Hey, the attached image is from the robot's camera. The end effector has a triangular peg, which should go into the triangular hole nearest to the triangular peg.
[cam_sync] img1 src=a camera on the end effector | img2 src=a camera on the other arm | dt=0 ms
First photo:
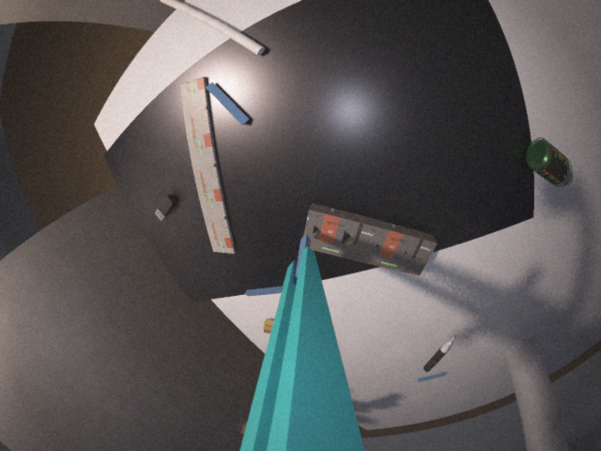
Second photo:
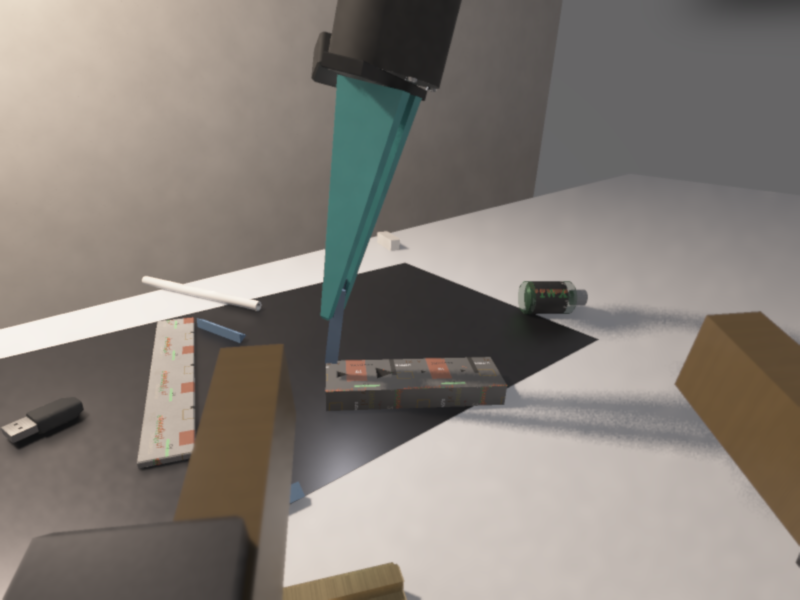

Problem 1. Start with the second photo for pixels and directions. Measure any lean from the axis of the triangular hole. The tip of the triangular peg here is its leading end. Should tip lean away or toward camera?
away
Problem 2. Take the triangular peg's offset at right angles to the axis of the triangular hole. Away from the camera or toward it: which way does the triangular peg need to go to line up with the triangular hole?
away
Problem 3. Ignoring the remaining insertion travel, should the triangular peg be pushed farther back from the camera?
Yes.
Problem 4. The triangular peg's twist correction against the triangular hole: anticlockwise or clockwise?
The twist correction is anticlockwise.
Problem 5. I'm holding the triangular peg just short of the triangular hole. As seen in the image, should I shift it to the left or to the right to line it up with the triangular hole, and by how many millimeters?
To the right, 6.1 mm
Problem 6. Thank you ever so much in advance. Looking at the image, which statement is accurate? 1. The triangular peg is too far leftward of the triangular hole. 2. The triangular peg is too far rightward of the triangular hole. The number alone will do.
1
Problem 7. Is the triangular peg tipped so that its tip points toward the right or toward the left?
Its tip points toward the left.
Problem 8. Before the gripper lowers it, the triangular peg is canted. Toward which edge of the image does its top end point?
Right
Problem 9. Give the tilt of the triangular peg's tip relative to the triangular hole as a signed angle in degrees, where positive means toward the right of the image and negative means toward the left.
-7°
